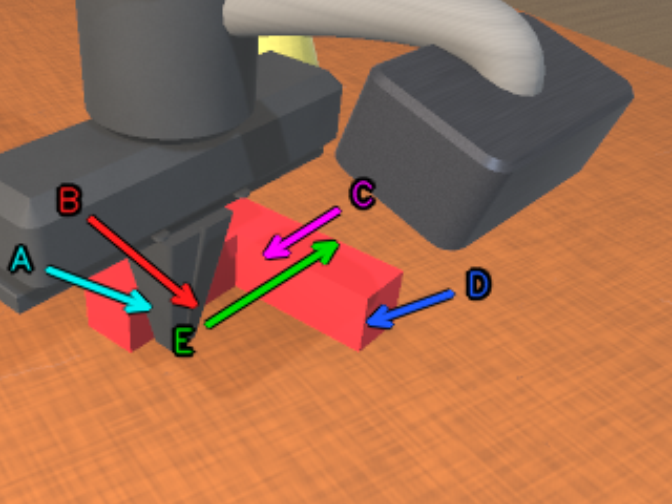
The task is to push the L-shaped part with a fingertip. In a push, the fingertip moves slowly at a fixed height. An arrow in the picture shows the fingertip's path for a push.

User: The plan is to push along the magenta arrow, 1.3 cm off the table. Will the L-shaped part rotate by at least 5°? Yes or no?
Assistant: No
